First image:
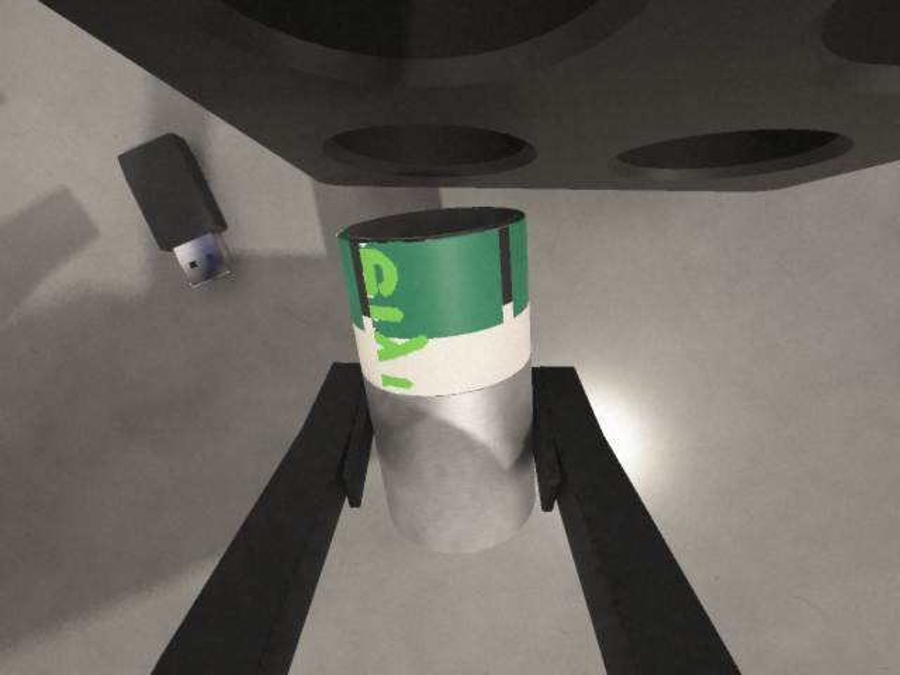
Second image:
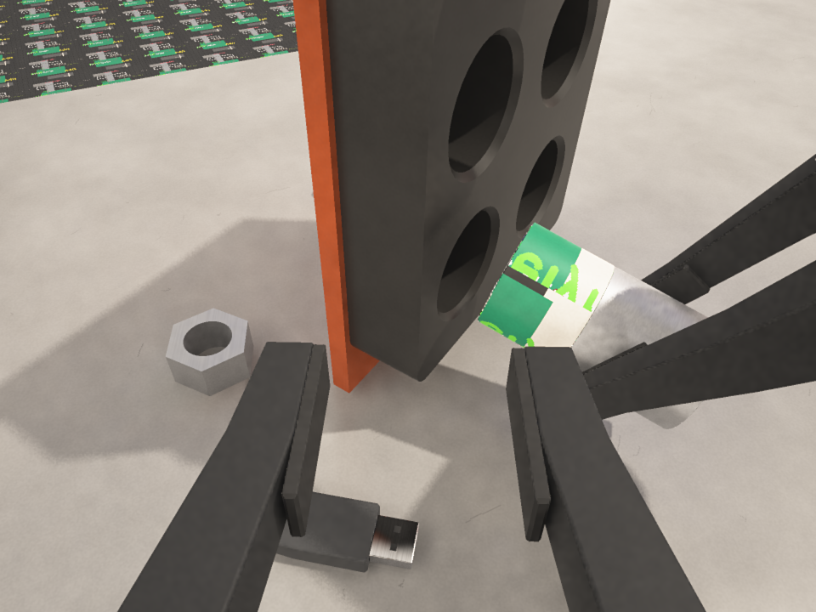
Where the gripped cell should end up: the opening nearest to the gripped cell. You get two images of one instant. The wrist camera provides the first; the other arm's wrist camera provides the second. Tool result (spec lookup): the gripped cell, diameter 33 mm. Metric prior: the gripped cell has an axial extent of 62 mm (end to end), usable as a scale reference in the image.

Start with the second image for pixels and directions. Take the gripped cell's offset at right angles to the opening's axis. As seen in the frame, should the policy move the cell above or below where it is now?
Below

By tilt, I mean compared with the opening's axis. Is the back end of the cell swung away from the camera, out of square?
Yes

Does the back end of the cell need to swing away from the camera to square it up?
No

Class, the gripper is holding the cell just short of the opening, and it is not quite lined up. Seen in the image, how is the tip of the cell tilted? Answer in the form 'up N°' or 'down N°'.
up 6°

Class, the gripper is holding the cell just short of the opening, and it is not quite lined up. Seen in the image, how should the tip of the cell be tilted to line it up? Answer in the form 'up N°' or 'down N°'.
down 6°

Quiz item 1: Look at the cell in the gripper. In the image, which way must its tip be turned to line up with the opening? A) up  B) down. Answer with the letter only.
B

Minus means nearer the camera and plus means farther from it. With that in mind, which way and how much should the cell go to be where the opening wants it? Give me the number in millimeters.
+1.8 mm
